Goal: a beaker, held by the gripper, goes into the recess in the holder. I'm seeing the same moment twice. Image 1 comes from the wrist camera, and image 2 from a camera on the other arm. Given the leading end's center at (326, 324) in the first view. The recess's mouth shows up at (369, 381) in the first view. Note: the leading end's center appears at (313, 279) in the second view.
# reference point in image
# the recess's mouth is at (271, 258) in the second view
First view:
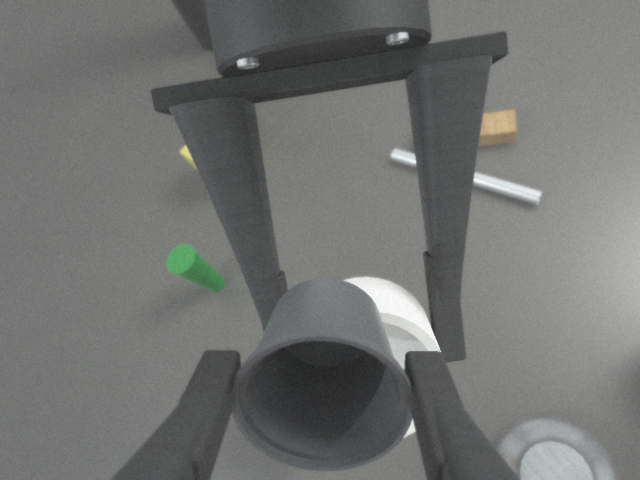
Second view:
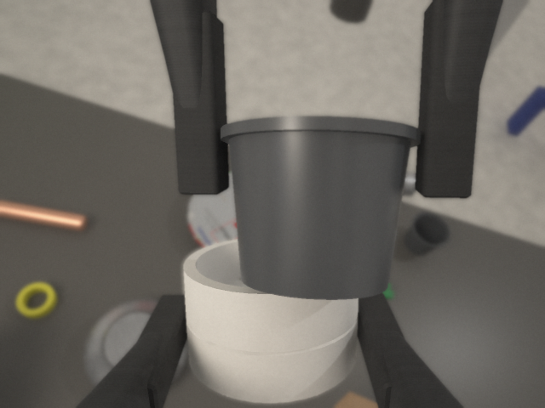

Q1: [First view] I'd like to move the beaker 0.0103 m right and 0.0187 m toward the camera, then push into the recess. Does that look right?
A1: No. That move goes the wrong way. Swing the beaker's tail end 9 degrees toward the camera, pivoting on its leading end. Move the beaker 0.0103 m right and 0.0187 m away from the camera. Then slide it straight in.

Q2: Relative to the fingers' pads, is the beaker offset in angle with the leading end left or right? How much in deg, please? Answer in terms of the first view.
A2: right, 1 degree
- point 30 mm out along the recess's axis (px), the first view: (379, 466)
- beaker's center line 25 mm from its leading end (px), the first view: (322, 399)
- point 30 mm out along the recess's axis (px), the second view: (269, 132)
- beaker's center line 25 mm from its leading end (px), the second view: (317, 148)
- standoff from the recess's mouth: 0.0023 m
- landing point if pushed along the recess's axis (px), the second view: (313, 291)
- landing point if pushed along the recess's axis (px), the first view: (326, 320)
